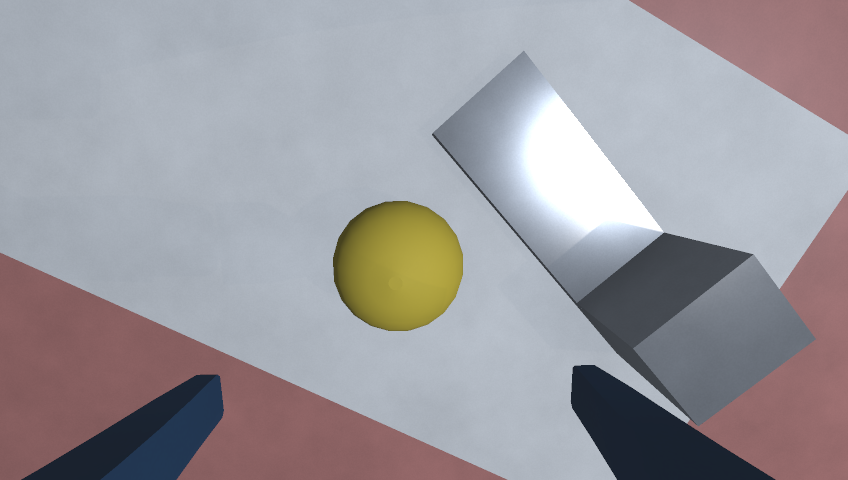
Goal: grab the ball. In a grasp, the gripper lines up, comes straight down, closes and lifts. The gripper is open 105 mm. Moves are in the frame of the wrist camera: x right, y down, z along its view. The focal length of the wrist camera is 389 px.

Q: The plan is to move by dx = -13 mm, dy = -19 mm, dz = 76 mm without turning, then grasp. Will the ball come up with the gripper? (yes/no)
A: yes
